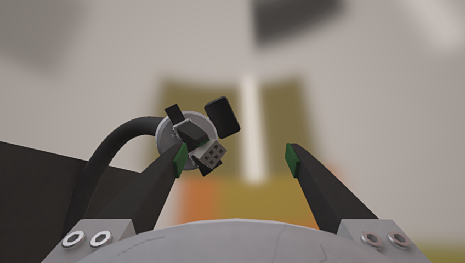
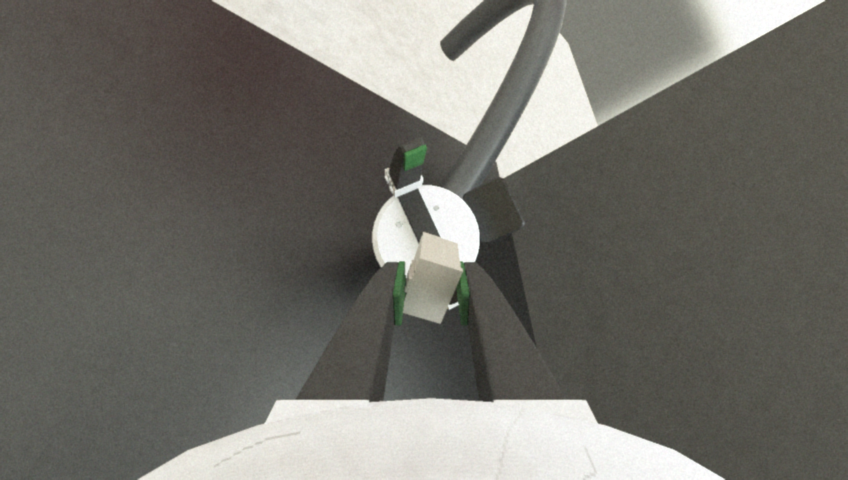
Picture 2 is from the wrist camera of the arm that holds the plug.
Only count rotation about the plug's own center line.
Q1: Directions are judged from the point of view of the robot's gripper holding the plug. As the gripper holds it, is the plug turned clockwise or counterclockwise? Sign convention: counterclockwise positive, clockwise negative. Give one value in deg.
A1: -19
